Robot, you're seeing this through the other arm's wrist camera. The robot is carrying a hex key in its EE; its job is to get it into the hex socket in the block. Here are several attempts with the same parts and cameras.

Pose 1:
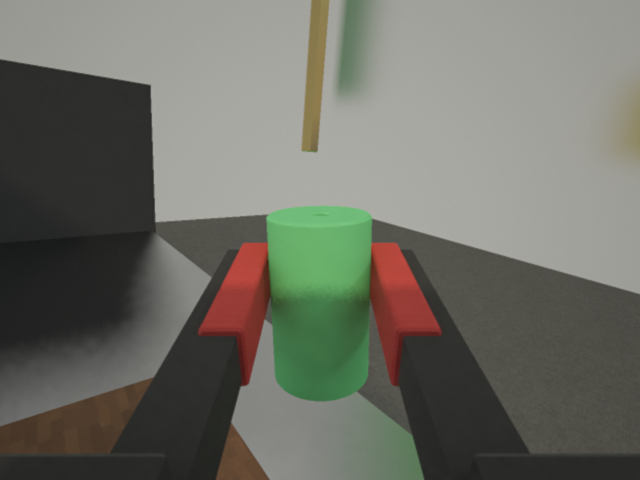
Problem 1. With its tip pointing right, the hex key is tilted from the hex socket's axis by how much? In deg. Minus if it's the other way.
-5
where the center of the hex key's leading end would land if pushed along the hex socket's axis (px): [310, 216]
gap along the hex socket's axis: 16 mm

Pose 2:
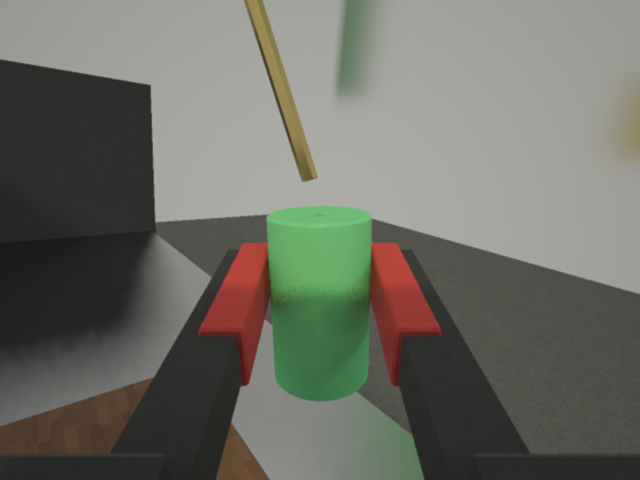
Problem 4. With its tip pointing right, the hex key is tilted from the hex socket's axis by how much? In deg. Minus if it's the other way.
+17
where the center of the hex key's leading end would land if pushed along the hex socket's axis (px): [310, 212]
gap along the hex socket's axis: 9 mm

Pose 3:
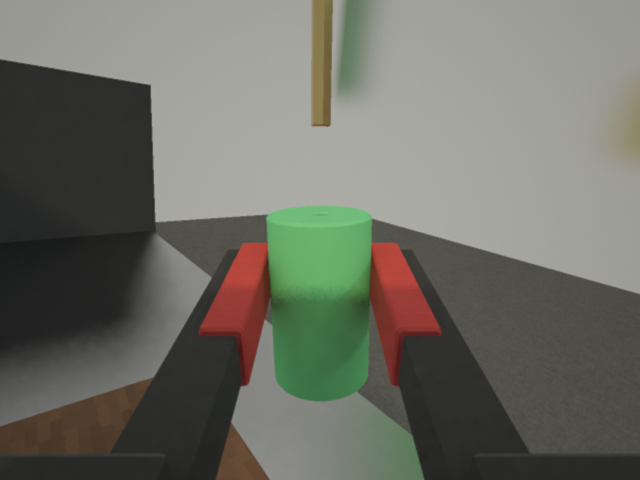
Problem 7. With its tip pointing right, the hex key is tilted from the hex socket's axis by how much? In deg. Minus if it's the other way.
-1
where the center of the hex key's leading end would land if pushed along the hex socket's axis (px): [321, 223]
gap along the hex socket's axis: 21 mm

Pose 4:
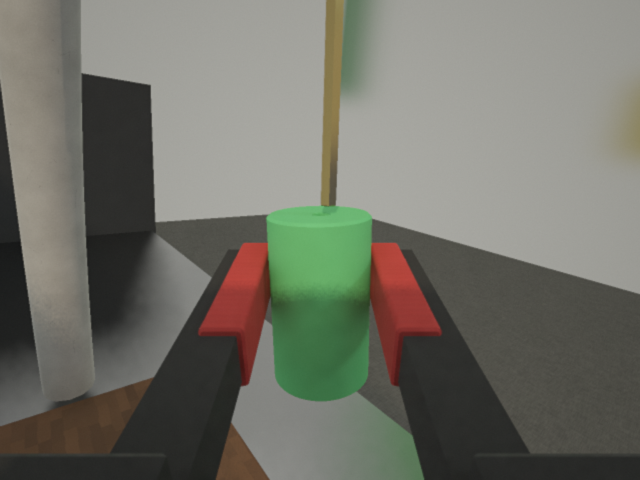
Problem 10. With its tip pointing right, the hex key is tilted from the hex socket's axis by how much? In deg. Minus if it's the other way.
-2
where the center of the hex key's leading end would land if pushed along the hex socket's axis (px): [328, 214]
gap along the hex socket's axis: 2 mm

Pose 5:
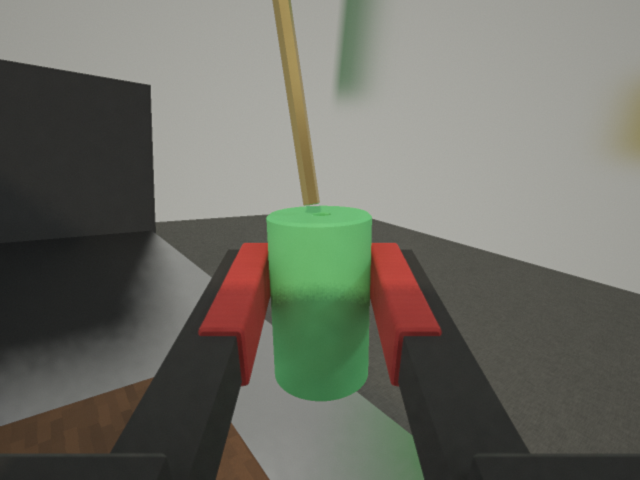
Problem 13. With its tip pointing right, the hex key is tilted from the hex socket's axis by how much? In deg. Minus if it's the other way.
+7
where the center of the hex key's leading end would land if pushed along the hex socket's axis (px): [312, 215]
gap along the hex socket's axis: 3 mm

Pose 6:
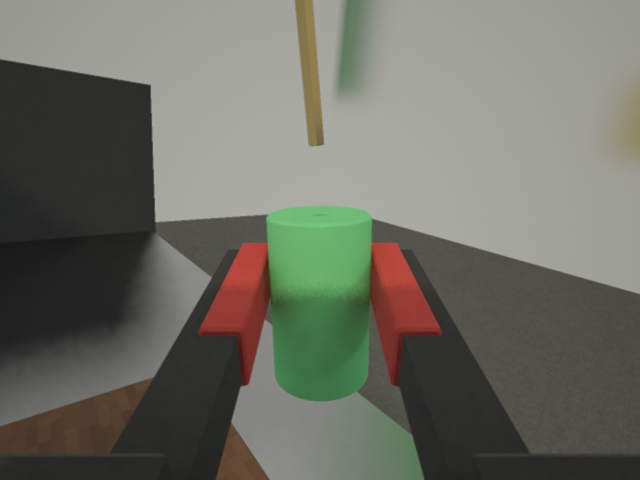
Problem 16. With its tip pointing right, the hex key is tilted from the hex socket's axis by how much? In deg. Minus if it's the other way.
+4
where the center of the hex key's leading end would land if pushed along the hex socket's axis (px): [317, 213]
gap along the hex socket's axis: 17 mm

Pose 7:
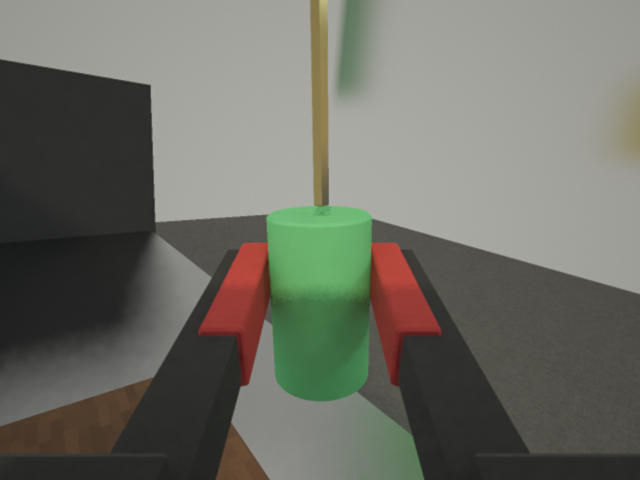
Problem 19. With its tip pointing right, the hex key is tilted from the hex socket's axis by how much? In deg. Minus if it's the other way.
0
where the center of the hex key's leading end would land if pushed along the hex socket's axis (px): [321, 214]
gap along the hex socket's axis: 2 mm

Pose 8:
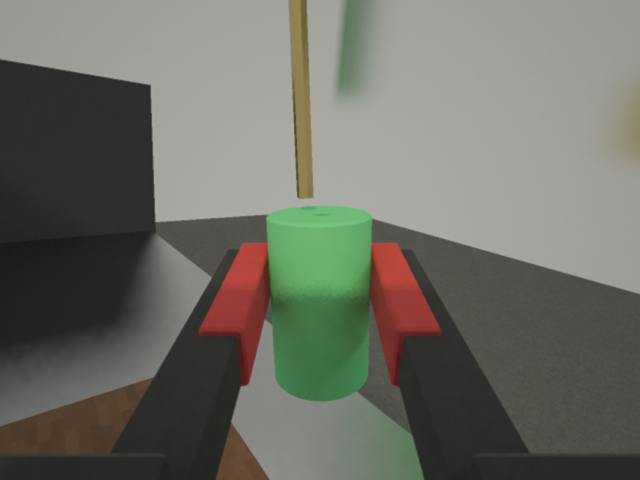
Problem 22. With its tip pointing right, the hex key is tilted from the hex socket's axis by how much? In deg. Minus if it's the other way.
+1
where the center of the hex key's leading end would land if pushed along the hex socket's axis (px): [305, 213]
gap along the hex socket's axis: 4 mm
